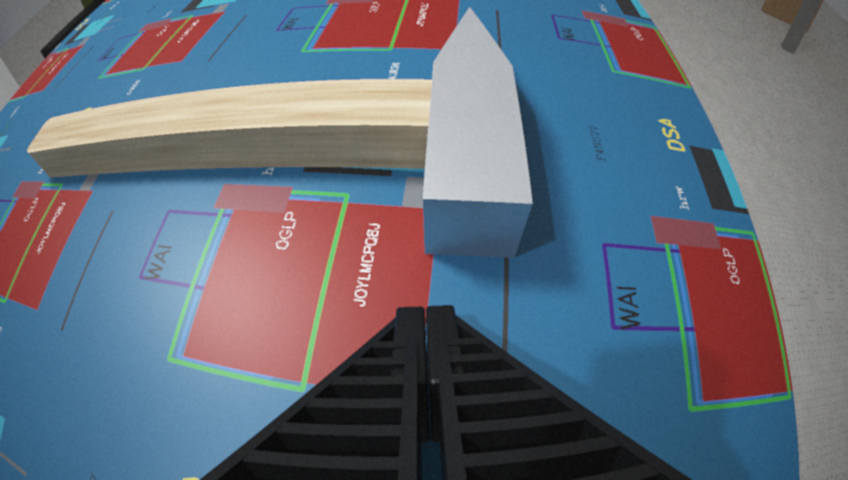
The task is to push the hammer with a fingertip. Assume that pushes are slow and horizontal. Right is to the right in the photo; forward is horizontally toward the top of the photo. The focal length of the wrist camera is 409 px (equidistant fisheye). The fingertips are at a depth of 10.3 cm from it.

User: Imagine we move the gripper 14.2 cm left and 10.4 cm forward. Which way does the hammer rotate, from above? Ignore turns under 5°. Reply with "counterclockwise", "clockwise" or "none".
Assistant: clockwise

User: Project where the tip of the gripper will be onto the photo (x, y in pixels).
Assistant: (136, 112)

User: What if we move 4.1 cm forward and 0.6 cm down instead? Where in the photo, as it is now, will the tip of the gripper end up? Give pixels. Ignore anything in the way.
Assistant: (426, 216)

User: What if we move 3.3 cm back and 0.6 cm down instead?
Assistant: (426, 465)
